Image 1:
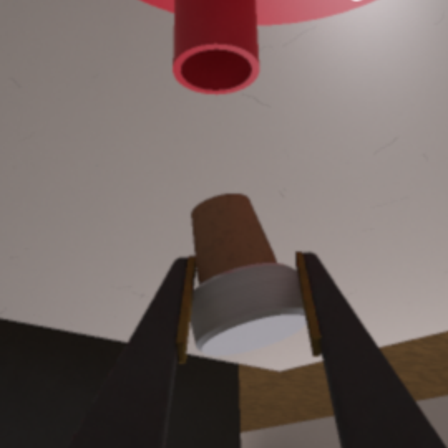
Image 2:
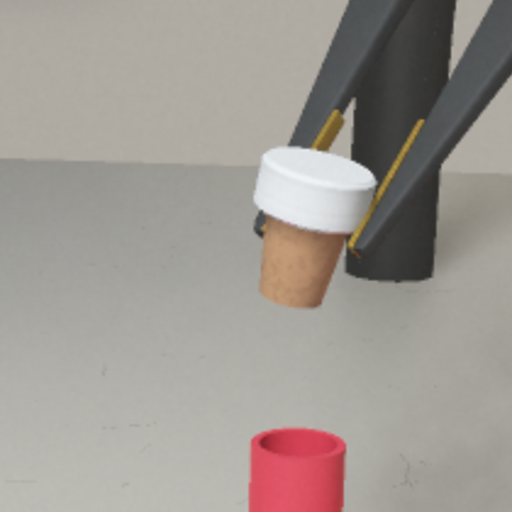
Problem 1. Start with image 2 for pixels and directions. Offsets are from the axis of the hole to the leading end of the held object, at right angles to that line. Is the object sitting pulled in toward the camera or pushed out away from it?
Pulled in toward the camera, 4.3 mm.
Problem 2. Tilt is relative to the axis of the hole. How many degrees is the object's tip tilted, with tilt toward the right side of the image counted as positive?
-10°
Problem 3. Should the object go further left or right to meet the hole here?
right
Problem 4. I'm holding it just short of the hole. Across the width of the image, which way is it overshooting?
To the left.
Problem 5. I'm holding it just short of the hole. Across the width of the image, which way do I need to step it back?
To the right.
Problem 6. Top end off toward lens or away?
toward
